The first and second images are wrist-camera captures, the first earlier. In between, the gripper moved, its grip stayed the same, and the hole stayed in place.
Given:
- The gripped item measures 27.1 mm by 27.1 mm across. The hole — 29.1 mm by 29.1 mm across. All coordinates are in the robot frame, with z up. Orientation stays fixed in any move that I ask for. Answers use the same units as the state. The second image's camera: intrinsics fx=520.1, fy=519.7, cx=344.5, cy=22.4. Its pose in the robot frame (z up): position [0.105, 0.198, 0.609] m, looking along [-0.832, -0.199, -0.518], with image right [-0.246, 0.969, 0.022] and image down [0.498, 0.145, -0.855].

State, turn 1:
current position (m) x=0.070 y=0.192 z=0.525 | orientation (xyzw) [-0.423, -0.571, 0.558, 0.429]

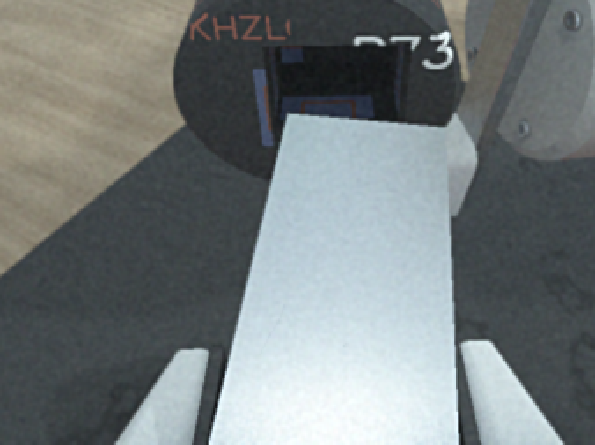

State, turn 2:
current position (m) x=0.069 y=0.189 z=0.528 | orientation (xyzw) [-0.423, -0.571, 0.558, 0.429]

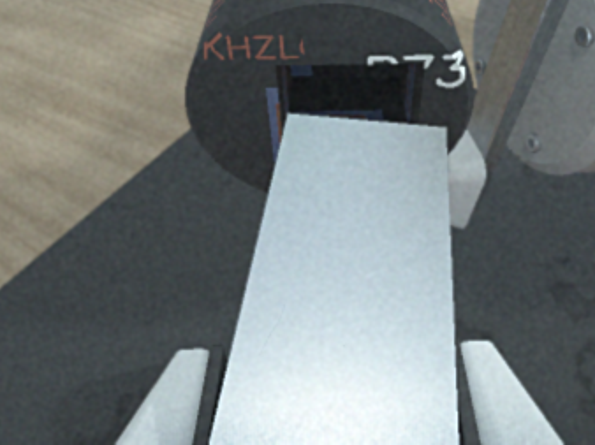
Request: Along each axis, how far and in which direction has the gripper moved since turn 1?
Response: x=-0.001 y=-0.003 z=0.003

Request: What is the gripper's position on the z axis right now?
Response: 0.528 m

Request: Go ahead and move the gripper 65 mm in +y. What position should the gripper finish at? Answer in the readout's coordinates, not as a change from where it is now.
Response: x=0.069 y=0.254 z=0.528
